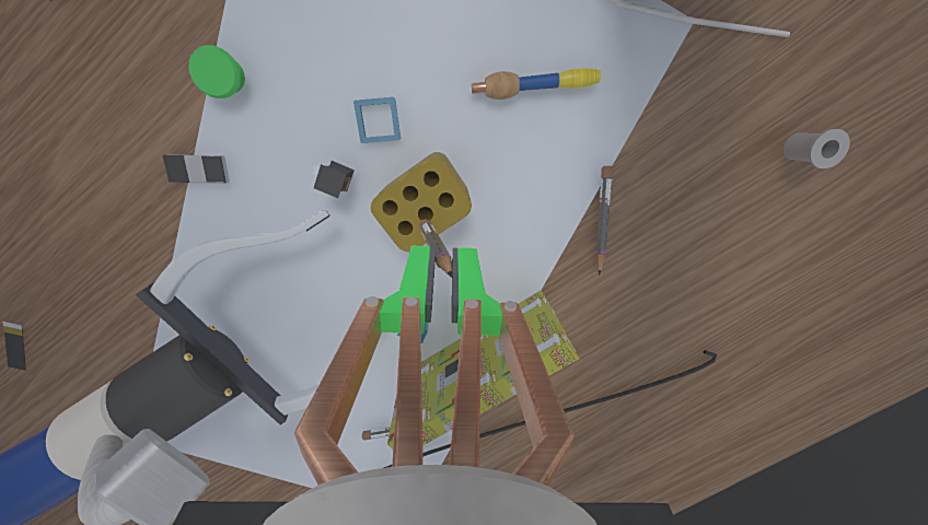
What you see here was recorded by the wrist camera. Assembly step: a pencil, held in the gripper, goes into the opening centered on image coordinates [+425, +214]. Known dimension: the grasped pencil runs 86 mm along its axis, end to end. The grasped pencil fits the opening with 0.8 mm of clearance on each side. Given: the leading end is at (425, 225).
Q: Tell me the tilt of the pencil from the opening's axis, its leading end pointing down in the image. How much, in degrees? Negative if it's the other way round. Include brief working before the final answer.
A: Leading end at (425, 225)
50 mm back along its center line: (438, 250)
If it were straight, that would be at (419, 250)
The difference has a component of 0.6 px down in the image
At about 1.83 px/mm, that's 0.6 / 1.83 = 0.3 mm
Its back end leans asin(0.3 / 50) = 0° that way
So: 0
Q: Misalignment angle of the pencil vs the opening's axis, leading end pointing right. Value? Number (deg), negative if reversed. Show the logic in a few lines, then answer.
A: Leading end at (425, 225)
50 mm back along its center line: (438, 250)
If it were straight, that would be at (419, 250)
The difference has a component of 18.7 px right
At about 1.94 px/mm, that's 18.7 / 1.94 = 9.6 mm
Its back end leans asin(9.6 / 50) = 11° that way, so its leading end points left
So: -11
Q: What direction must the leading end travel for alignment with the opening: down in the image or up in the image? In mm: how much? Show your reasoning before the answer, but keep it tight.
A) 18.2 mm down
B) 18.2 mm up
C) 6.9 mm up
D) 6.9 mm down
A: Leading end at (425, 225), opening at (425, 214)
Gap along the axis ≈ 0.7 mm
Pushed straight in, it lands at (425, 224)
Its miss has a component of 10.6 px down in the image
Scale that way ≈ 1.53 px/mm
Offset = 10.6 / 1.53 = 6.9 mm
So: C
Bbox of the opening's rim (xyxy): [417, 206, 433, 221]
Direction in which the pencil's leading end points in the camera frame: [-0.23, -0.35, 0.91]
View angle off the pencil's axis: 17 degrees
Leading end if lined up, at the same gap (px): (425, 214)
